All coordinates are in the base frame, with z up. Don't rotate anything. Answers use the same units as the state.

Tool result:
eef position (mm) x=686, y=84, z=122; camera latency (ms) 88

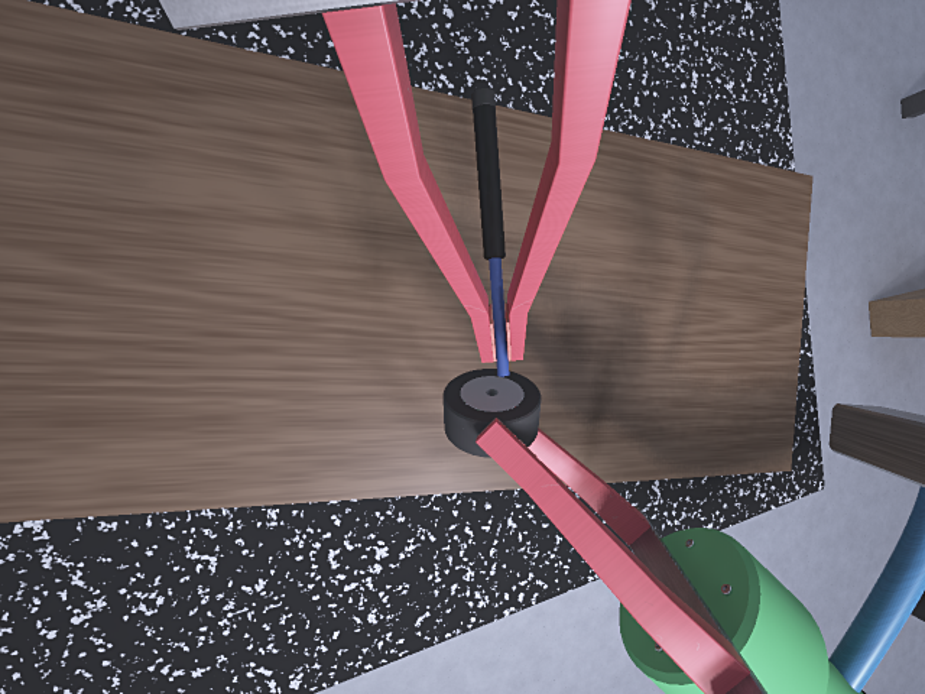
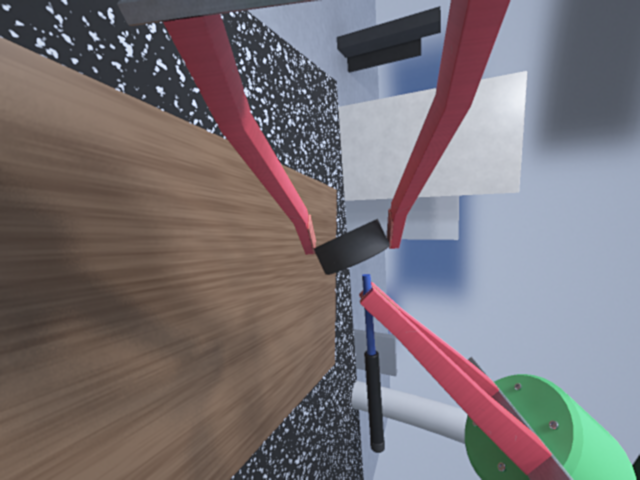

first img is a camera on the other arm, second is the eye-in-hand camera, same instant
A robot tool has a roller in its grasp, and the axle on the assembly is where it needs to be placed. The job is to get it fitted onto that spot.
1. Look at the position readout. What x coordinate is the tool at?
686
